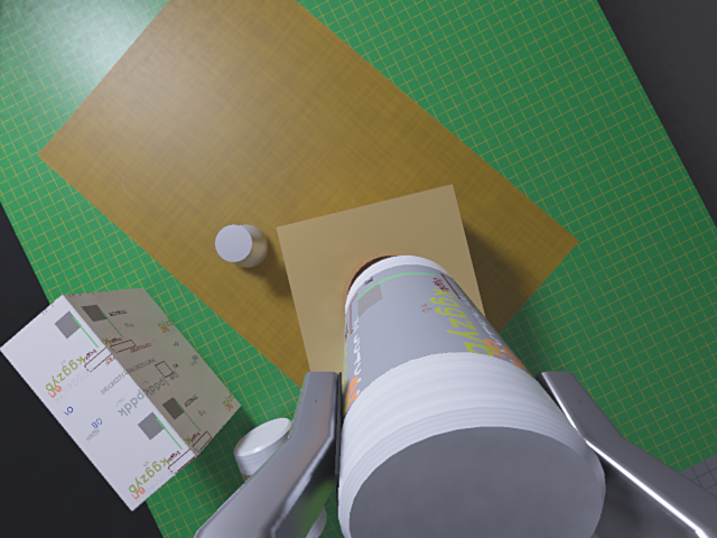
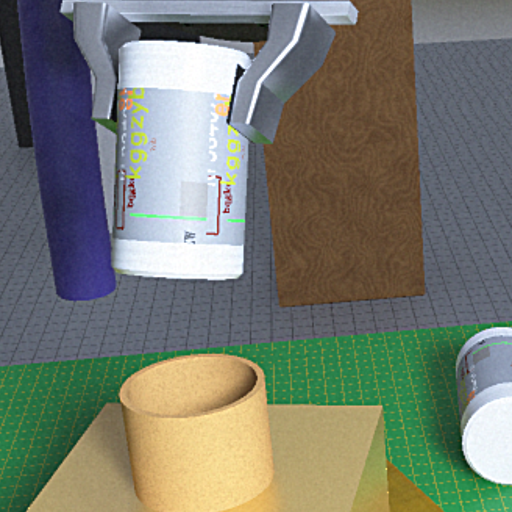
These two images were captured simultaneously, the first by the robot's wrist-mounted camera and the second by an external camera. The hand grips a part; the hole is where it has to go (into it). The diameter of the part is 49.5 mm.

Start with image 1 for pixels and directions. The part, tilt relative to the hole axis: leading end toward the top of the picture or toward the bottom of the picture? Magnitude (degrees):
20° up

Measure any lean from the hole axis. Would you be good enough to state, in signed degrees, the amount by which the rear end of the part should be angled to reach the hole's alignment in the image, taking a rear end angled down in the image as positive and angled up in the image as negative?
-20°

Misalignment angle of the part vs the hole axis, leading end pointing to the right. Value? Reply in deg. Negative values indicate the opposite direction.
-1

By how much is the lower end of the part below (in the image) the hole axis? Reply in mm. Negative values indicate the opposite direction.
-0.5
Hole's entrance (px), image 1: (391,299)
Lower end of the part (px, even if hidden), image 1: (402,308)
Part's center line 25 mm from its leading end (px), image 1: (412,339)
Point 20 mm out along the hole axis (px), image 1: (395,303)
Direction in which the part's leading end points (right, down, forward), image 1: [0.00, -0.34, 0.94]
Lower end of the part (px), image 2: (177,274)
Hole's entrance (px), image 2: (192,384)
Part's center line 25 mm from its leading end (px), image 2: (180,210)
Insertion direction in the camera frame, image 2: [0.02, 0.92, 0.40]
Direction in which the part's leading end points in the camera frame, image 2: [-0.06, 1.00, 0.07]
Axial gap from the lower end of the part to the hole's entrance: 47.7 mm
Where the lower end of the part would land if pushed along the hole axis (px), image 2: (192,384)
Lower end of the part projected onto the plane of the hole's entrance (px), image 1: (391,298)

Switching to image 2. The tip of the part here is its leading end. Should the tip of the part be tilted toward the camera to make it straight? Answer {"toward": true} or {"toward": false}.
{"toward": false}

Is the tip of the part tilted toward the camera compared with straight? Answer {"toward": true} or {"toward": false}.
{"toward": true}
